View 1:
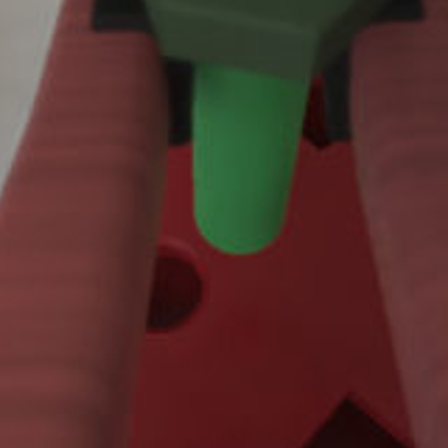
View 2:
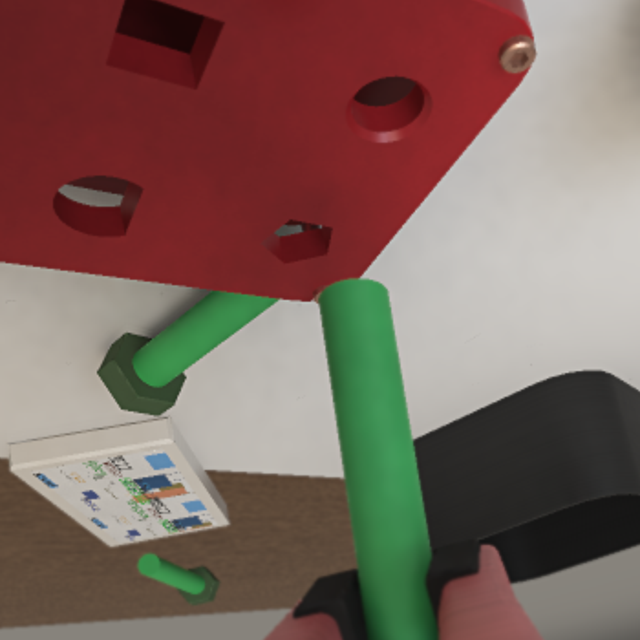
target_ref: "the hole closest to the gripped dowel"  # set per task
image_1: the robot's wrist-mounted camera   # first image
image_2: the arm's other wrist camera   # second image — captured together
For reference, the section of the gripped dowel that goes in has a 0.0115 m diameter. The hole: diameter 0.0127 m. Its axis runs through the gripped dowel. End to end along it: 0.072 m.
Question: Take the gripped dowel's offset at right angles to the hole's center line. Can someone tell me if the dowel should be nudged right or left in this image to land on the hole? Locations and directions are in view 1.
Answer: It should be nudged left.

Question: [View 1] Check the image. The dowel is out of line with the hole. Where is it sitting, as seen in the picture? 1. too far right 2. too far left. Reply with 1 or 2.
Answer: 1

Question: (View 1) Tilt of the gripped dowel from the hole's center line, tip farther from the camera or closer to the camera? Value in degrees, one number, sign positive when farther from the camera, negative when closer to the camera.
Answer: 1

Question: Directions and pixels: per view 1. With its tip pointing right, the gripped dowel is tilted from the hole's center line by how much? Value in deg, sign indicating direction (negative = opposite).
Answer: -3
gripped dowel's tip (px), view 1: [239, 210]
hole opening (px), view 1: [159, 283]
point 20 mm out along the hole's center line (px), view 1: [147, 242]
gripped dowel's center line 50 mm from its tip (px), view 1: [254, 33]
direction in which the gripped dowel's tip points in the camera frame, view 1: [0.02, 0.43, 0.90]
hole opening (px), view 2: [389, 111]
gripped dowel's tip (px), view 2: [353, 297]
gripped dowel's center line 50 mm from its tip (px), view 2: [400, 595]
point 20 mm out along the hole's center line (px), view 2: [413, 214]
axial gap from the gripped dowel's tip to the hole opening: 31.3 mm
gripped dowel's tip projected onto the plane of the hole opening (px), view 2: [318, 133]
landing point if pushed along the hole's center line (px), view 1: [245, 280]

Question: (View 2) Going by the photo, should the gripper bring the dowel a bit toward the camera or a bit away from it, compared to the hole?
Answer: A bit toward the camera, 1.6 mm.

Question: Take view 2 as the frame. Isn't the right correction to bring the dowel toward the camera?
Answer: Yes

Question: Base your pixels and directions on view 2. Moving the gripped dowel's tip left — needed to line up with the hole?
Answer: no

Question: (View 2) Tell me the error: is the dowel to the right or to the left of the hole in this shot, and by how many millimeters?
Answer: To the left, 12.6 millimeters
